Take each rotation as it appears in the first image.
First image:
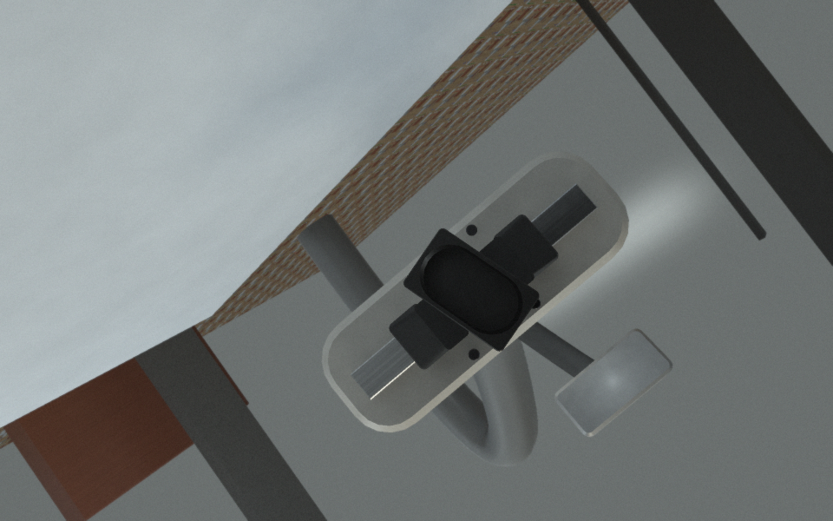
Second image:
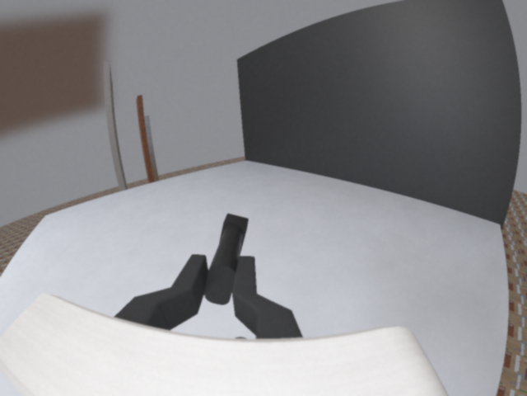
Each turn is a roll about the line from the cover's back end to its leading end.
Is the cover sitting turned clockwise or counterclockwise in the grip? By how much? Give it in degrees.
Counterclockwise, 15°
